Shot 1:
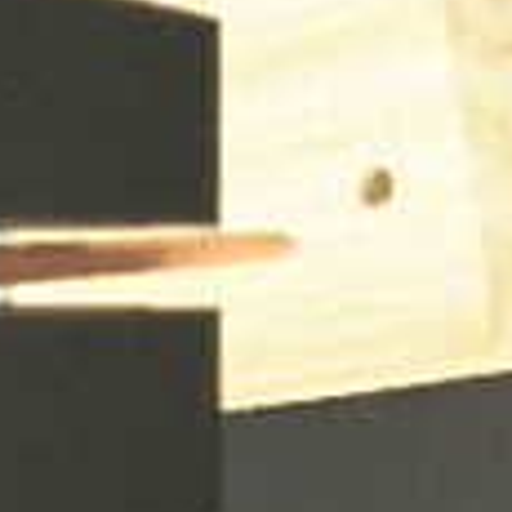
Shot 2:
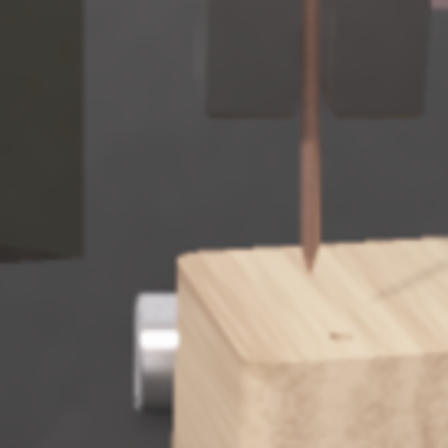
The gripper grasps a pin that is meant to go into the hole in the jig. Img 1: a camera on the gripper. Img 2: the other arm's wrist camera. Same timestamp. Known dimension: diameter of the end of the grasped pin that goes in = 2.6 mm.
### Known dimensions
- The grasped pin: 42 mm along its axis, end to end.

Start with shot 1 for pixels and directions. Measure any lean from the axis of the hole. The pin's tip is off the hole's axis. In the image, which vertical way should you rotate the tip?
Down
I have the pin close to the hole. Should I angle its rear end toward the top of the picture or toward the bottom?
Top
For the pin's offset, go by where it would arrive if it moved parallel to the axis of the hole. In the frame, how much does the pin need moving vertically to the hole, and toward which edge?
4.9 mm, toward the top edge
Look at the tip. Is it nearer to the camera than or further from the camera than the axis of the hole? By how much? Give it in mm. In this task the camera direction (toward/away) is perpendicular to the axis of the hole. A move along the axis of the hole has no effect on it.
1.6 mm further
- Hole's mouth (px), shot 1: (375, 186)
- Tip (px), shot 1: (300, 244)
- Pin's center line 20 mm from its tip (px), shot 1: (153, 254)
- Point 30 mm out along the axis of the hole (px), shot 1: (163, 166)
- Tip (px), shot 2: (309, 274)
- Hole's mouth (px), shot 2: (341, 336)
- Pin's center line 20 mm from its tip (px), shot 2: (310, 141)
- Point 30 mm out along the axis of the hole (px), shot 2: (352, 137)
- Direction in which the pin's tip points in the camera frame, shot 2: [0.04, 0.90, 0.44]
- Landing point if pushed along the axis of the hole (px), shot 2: (307, 332)
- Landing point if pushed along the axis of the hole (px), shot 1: (354, 245)
